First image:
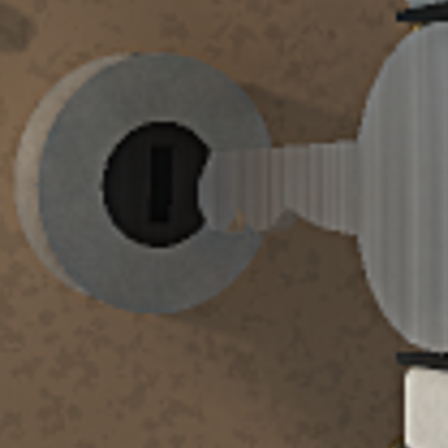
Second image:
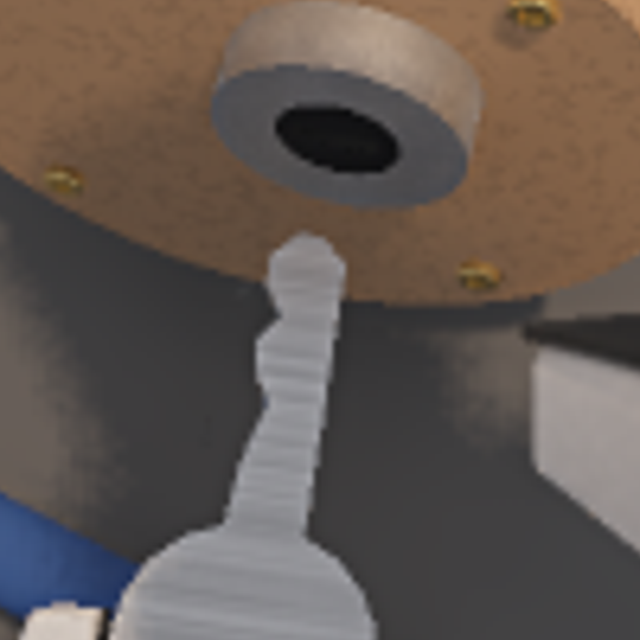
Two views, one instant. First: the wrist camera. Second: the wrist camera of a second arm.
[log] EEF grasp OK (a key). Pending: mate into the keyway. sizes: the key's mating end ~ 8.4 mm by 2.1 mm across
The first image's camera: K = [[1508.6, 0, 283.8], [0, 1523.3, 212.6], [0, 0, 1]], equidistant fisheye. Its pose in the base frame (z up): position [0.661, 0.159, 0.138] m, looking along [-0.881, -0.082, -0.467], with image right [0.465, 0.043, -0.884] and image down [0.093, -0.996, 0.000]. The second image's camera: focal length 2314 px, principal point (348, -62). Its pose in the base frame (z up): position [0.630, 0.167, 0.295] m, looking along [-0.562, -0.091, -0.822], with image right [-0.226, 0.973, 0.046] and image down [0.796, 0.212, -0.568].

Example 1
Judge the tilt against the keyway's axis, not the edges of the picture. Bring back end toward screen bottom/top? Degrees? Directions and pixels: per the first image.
Toward screen bottom, 5°
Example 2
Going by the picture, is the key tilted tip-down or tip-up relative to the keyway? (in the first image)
tip-down
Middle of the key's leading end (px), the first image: (207, 193)
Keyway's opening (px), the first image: (160, 184)
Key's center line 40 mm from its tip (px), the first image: (413, 188)
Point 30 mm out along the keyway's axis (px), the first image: (283, 208)
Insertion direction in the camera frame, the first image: [-0.46, -0.09, 0.88]
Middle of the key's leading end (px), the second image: (310, 239)
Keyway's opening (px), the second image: (337, 139)
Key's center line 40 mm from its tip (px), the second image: (252, 599)
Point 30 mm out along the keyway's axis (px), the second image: (271, 382)
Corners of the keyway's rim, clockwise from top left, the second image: (299, 124), (377, 142), (376, 154), (298, 137)
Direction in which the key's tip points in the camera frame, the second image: [0.14, -0.81, 0.57]
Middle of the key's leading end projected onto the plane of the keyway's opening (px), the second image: (337, 139)
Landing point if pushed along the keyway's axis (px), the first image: (160, 184)
